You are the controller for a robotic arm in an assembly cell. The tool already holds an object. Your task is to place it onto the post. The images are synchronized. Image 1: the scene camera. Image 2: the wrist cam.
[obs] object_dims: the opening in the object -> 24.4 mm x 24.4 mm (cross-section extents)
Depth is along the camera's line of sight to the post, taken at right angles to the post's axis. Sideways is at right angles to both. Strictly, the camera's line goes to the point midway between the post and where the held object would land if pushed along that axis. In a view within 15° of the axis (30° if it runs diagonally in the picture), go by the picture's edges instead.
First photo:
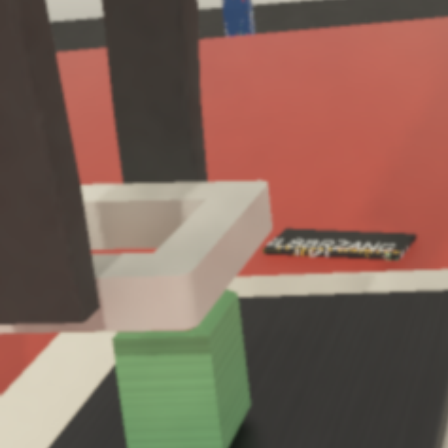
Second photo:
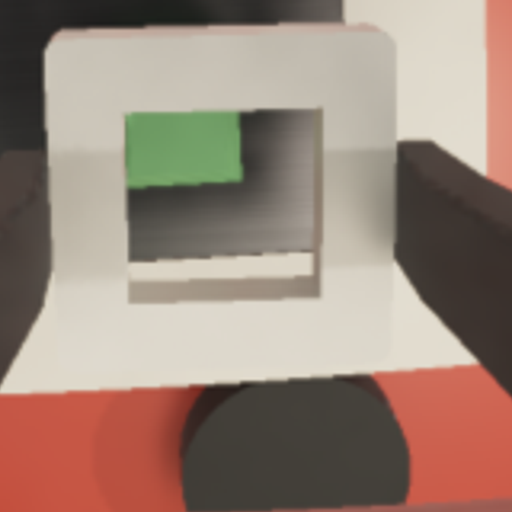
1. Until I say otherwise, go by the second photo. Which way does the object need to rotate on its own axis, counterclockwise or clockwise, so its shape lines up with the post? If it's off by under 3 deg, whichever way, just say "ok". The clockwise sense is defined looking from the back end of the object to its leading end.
ok

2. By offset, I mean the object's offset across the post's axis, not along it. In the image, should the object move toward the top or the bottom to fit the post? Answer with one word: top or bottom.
top

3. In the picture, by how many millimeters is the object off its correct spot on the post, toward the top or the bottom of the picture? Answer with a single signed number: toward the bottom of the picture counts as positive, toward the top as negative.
+6.7 mm

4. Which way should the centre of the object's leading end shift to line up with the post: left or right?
Left
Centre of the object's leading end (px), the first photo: (120, 276)
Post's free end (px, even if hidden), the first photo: (175, 304)
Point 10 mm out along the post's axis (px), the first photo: (169, 254)
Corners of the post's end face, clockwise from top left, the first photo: (153, 290), (222, 287), (199, 320), (125, 322)
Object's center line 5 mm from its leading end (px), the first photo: (117, 250)
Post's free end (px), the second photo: (176, 126)
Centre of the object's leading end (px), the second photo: (220, 189)
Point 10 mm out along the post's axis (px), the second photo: (178, 141)
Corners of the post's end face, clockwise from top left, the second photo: (124, 81), (222, 75), (227, 170), (130, 176)
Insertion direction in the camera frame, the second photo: [0.01, -0.20, 0.98]
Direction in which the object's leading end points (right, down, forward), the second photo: [0.01, -0.20, 0.98]
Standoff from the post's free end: 8.4 mm
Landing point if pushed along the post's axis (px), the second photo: (216, 174)
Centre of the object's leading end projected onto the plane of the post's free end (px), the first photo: (126, 319)

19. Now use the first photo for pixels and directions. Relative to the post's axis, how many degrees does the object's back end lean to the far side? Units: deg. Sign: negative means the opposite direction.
0

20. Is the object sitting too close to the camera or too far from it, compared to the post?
Too close

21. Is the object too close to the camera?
Yes.
